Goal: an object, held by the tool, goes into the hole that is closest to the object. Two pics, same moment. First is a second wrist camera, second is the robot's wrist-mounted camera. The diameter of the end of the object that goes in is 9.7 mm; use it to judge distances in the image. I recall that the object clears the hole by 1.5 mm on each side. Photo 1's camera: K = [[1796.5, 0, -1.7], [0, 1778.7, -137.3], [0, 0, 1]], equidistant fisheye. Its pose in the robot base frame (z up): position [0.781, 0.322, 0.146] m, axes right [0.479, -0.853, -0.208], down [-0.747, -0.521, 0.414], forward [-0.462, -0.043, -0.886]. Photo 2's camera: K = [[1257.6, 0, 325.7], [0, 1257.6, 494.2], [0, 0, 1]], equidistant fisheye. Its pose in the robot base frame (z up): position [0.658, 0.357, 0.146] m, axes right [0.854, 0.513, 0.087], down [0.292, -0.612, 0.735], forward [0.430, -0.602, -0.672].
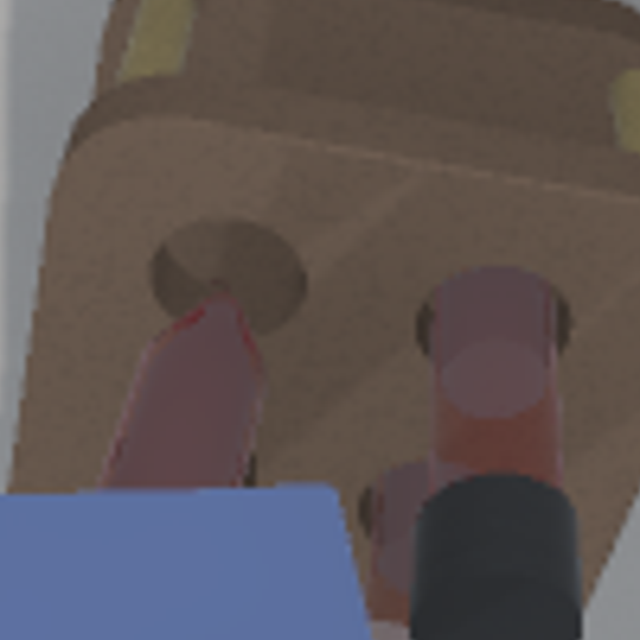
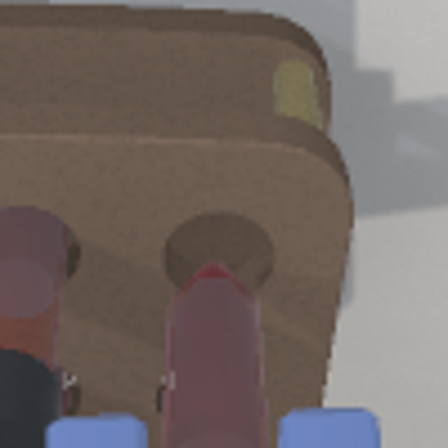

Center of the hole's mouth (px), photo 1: (227, 280)
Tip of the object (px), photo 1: (223, 303)
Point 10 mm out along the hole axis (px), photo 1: (213, 360)
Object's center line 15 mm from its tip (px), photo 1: (187, 429)
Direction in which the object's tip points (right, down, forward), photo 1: [0.28, -0.42, 0.87]
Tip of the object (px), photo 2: (213, 269)
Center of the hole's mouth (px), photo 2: (219, 258)
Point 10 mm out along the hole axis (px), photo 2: (221, 314)
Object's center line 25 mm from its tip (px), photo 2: (215, 414)
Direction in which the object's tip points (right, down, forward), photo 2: [-0.08, -0.69, 0.72]
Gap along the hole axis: 2.2 mm
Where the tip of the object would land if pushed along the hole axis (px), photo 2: (212, 258)
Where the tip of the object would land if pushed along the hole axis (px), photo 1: (226, 287)

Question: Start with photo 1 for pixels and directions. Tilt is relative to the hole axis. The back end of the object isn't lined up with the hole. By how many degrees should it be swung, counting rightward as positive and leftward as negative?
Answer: +4°

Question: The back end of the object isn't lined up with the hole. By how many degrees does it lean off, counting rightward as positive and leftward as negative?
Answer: -4°

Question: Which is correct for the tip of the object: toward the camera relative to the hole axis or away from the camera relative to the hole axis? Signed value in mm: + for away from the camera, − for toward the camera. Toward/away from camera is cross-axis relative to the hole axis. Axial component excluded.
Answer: 0.7

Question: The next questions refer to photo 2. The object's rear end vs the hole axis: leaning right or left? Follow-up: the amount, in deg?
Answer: Left, 1°

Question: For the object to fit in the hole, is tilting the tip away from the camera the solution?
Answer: No

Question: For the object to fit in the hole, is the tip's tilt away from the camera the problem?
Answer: Yes
